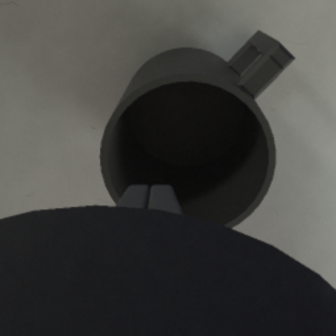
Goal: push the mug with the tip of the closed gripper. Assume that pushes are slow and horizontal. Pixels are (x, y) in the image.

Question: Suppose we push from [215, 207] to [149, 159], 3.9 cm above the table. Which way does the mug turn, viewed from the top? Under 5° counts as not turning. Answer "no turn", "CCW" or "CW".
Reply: CW
